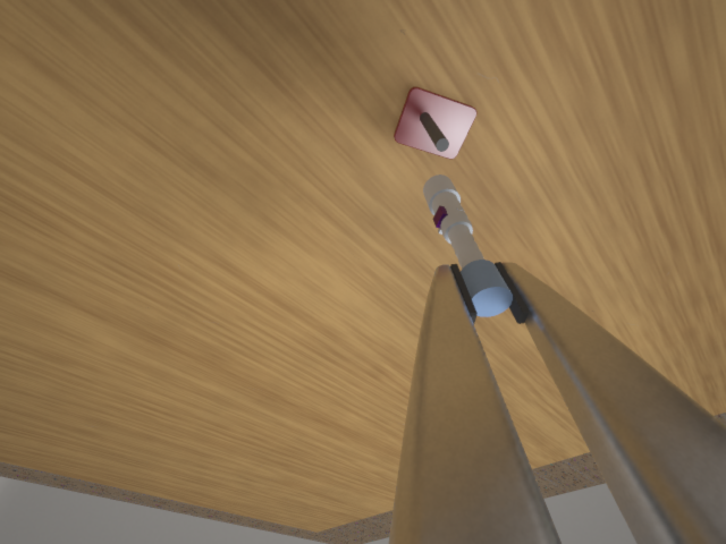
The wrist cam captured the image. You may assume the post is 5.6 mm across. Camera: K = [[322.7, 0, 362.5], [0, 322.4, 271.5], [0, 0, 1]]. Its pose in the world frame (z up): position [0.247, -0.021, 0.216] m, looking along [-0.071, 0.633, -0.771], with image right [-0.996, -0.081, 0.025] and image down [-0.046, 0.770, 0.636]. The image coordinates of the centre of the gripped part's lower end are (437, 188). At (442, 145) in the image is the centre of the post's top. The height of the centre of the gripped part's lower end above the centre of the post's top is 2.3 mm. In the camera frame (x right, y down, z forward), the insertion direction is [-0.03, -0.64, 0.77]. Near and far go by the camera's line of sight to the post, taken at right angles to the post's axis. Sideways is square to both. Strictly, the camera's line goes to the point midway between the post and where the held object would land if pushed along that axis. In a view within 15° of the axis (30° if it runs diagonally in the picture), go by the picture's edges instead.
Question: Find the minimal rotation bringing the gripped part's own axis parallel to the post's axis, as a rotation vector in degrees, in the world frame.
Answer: [0, 0, 0]
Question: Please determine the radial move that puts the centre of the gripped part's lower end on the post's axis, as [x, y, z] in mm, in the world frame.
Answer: [1.7, -18.7, 0.0]
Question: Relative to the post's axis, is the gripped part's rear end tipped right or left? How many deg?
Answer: 0.0°
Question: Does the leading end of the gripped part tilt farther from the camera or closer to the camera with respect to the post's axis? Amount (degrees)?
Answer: 0.0°
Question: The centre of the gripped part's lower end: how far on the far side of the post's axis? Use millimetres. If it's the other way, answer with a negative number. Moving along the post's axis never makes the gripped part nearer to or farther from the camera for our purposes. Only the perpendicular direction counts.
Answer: 15.6
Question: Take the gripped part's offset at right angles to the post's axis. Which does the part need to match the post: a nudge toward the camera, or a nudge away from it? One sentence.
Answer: It needs a nudge toward the camera.
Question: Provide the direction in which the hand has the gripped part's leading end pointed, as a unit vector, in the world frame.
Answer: [0.00, 0.00, -1.00]
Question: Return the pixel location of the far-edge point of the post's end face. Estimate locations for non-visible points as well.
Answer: (445, 150)
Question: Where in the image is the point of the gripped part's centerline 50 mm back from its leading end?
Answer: (467, 252)
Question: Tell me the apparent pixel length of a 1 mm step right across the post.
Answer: 2.5
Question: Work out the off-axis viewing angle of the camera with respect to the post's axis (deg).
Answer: 23.0°
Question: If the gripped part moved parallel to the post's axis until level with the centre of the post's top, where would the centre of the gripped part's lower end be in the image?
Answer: (436, 186)
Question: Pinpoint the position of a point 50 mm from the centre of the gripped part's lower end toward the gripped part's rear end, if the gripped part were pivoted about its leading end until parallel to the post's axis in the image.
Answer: (467, 252)
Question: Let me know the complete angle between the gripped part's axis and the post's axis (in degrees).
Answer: 0.0°
